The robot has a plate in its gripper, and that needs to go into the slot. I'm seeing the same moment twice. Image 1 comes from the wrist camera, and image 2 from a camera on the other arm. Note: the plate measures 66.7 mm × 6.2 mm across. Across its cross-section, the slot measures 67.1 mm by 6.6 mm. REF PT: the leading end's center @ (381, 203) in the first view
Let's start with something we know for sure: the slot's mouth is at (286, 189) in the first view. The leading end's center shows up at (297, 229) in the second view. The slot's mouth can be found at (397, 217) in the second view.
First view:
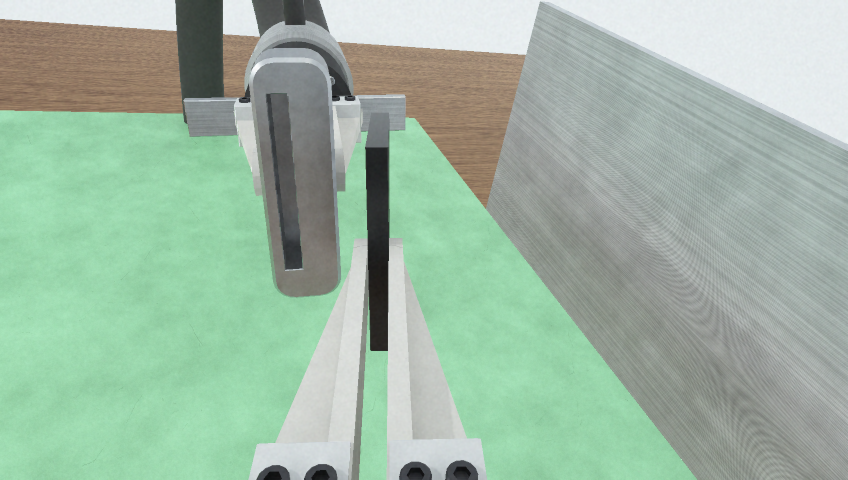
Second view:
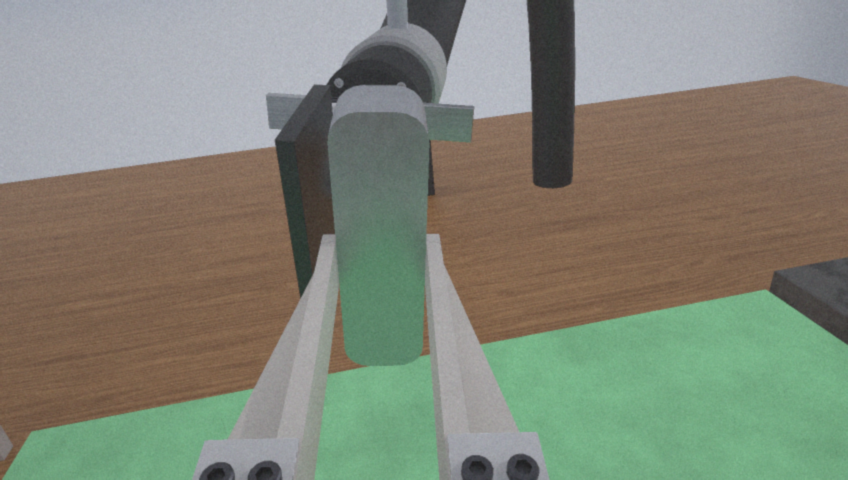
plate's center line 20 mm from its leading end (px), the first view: (380, 224)
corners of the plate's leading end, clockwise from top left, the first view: (371, 112), (389, 112), (390, 281), (374, 281)
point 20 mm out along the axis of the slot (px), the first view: (284, 212)
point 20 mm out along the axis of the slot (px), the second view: (396, 188)
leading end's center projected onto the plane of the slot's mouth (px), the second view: (296, 233)
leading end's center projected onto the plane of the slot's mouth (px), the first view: (380, 200)
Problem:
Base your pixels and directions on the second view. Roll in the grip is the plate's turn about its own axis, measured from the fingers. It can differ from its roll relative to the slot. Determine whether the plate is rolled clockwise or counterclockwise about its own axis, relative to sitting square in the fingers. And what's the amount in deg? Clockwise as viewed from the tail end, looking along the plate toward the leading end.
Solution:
0°
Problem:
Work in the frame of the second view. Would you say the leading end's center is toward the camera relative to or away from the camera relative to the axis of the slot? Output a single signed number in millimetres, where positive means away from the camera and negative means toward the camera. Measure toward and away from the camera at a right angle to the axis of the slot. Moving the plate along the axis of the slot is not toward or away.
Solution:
11.9
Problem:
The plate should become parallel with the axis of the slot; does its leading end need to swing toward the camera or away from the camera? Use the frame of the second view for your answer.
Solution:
toward
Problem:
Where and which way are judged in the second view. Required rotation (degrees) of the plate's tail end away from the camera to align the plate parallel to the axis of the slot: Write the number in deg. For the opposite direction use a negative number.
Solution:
4
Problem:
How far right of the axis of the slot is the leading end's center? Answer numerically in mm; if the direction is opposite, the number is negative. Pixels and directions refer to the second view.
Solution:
-32.3
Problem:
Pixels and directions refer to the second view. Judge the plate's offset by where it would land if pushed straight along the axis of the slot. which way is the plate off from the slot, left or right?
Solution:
left
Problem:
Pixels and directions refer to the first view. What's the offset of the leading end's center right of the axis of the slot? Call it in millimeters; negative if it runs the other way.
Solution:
33.2
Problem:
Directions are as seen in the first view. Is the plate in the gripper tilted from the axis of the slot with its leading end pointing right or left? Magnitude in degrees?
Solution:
8° right
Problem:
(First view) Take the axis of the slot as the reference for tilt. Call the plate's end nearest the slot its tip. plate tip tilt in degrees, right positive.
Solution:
8
